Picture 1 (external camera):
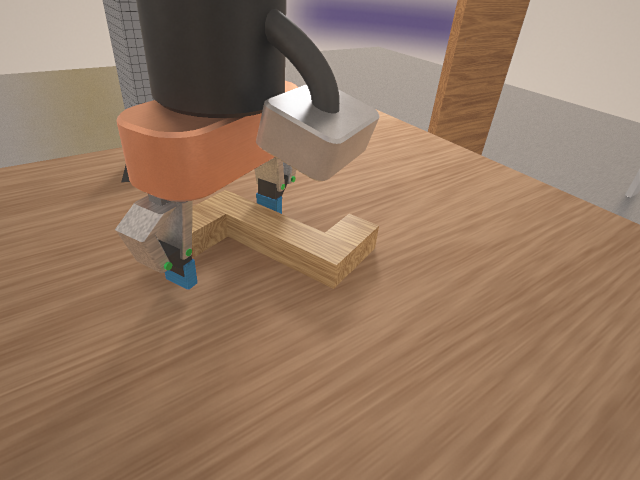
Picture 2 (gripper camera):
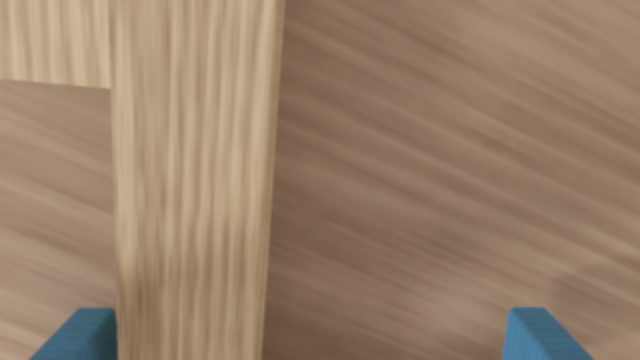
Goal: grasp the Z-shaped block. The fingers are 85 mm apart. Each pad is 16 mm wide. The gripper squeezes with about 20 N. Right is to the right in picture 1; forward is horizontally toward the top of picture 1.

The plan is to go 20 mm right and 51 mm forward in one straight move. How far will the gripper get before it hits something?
About 41 mm
